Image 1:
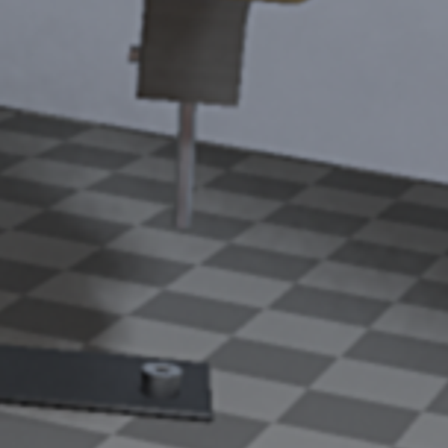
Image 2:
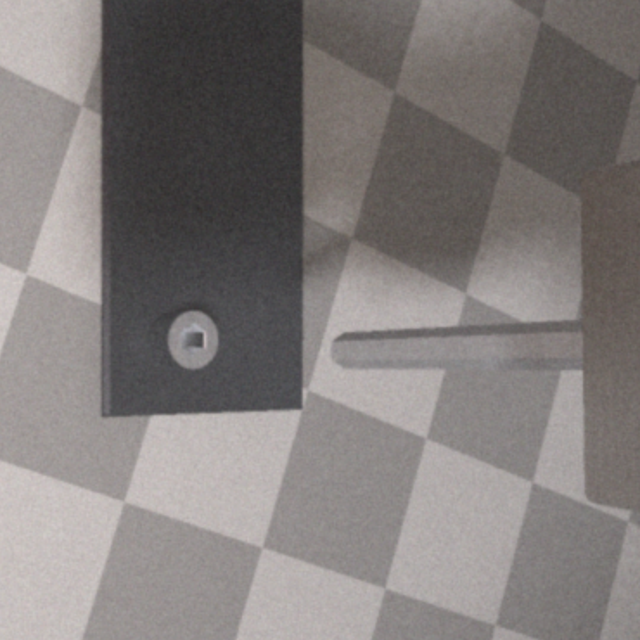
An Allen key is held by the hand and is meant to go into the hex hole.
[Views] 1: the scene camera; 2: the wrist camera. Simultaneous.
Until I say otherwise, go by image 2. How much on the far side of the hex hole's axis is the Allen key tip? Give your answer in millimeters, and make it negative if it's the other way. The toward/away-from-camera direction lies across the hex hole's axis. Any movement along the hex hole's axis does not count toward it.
-7.2
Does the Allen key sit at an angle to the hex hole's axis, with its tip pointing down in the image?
yes
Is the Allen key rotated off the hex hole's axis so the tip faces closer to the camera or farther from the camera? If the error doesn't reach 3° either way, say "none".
none
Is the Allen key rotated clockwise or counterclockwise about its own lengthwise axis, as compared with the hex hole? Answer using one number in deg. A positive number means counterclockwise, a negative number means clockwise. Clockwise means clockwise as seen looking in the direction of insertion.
0
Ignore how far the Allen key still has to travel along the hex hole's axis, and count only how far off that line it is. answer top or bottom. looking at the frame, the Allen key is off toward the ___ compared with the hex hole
bottom
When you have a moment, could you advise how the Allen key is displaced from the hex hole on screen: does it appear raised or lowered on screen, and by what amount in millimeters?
Lowered, 0.9 mm
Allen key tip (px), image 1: (181, 226)
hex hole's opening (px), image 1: (162, 369)
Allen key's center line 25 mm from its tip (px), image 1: (187, 110)
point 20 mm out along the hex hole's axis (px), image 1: (171, 280)
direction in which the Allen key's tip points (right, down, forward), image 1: [-0.06, 0.97, 0.22]
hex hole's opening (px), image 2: (193, 340)
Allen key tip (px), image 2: (342, 350)
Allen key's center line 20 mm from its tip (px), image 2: (553, 345)
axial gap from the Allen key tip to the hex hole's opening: 33.9 mm
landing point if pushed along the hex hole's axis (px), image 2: (149, 345)
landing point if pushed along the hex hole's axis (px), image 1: (165, 380)
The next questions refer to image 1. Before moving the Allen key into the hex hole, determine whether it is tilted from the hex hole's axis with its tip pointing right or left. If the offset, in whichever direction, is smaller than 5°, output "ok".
ok
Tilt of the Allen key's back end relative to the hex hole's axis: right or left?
left
